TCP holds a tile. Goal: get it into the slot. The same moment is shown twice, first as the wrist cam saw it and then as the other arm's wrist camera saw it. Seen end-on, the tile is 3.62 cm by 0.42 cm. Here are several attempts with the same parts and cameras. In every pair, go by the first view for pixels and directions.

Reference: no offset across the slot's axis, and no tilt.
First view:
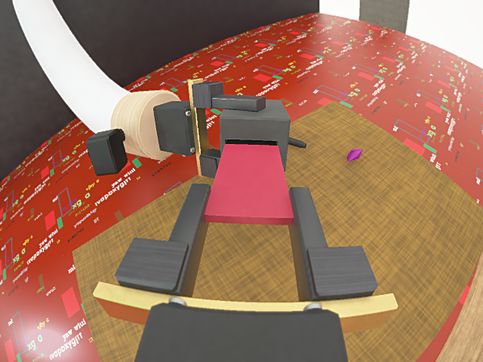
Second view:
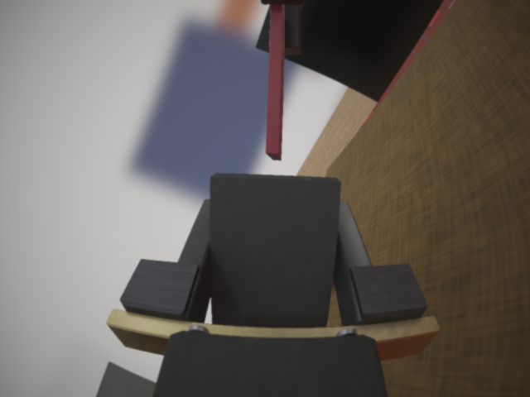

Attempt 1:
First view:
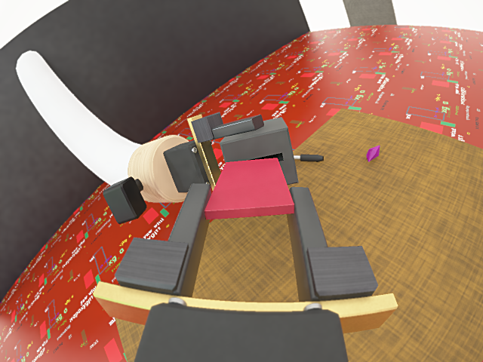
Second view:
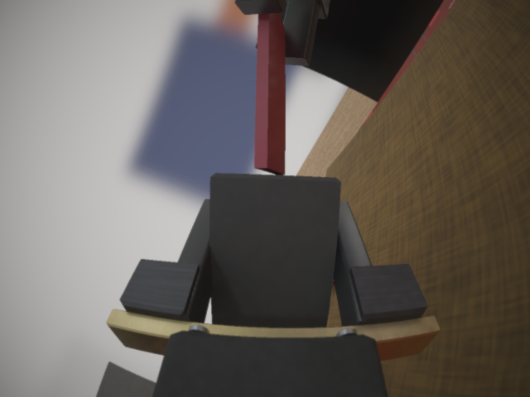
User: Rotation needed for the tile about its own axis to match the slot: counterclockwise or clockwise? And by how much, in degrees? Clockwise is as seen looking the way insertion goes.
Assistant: 8° counterclockwise
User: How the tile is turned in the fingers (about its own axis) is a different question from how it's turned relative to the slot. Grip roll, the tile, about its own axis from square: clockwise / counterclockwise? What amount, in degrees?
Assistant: 7° counterclockwise
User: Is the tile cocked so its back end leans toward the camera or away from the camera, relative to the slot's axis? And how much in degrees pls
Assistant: 3° toward
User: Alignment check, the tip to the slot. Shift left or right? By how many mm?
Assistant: 3 mm right
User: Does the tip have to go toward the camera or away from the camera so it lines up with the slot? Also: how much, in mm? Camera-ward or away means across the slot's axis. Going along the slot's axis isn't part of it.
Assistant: 1 mm toward
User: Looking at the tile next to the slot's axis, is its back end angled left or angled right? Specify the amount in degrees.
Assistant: 2° right
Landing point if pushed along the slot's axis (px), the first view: (251, 162)
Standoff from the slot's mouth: 1 mm

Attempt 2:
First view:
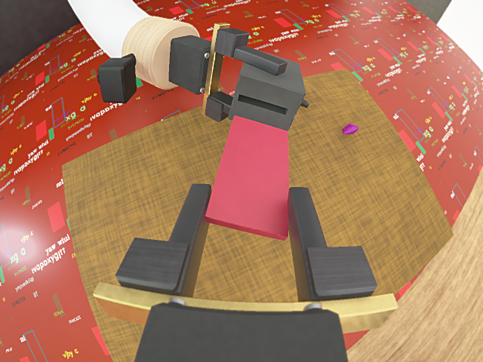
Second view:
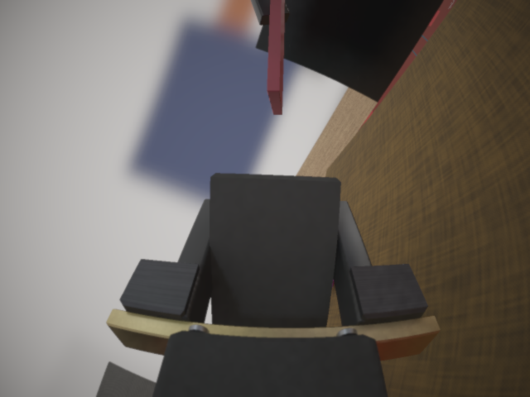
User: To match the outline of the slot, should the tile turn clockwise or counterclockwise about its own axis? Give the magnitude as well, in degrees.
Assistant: 0°
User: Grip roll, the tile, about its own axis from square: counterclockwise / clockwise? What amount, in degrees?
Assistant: 14° clockwise
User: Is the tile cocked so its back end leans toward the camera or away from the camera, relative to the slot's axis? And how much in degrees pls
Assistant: 0°
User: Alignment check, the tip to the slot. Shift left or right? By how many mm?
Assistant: 0 mm
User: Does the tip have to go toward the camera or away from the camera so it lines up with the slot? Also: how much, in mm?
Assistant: 0 mm
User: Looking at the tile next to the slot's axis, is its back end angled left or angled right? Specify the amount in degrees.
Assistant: 0°
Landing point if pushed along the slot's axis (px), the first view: (263, 104)
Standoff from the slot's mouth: 29 mm

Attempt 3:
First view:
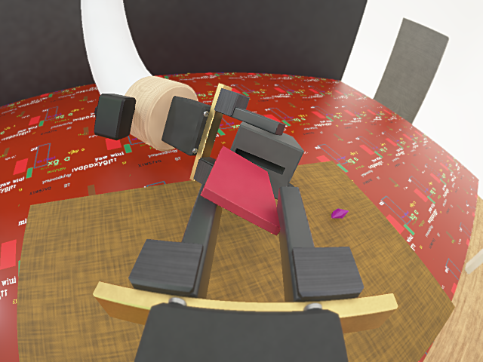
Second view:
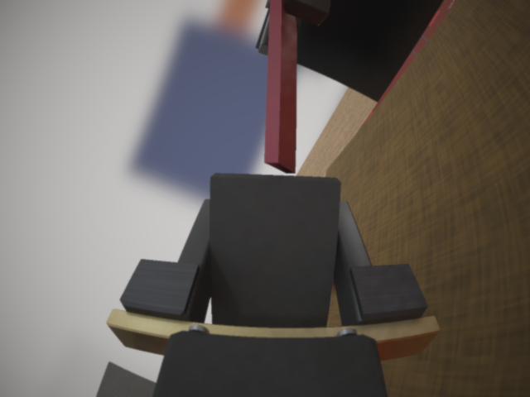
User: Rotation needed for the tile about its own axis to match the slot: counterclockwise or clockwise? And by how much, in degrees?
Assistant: 9° counterclockwise
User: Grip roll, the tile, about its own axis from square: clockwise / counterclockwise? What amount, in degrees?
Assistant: 30° clockwise
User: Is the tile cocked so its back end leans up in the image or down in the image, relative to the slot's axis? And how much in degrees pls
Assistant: 1° down
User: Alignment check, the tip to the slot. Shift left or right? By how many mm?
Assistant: 11 mm right
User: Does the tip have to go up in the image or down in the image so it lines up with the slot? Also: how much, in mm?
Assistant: 0 mm
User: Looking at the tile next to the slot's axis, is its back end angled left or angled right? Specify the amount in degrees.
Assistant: 4° right
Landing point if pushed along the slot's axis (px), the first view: (244, 160)
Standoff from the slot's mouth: 2 mm
